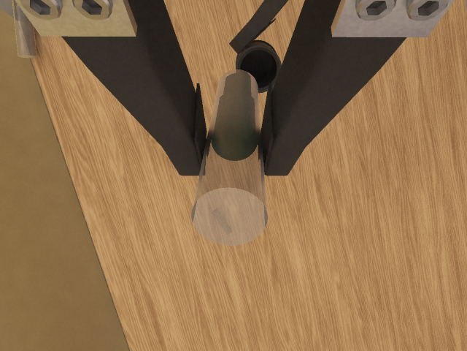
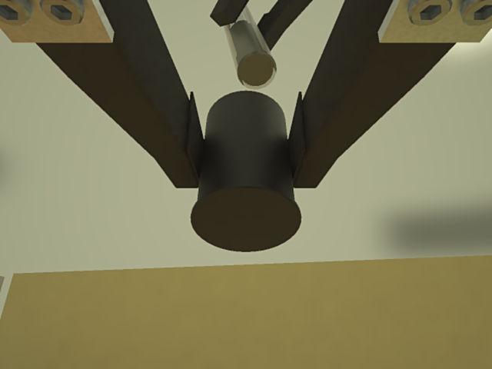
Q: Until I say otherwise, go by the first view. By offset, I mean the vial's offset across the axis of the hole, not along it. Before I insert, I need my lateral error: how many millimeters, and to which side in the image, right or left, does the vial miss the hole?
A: 13 mm, left

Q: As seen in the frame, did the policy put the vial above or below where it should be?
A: Below

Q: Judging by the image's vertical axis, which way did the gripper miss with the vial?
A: Down

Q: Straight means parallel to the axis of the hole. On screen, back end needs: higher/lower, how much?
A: Higher, 11°

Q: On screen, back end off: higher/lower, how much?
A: Lower, 11°
